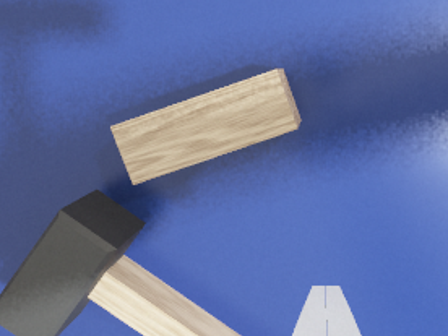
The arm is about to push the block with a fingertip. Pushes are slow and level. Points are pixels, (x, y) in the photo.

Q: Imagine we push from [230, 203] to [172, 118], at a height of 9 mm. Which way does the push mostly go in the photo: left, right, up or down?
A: up

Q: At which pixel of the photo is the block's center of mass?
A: [212, 123]

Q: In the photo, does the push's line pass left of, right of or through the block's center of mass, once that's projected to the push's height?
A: Left of it

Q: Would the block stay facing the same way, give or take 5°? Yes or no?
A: No
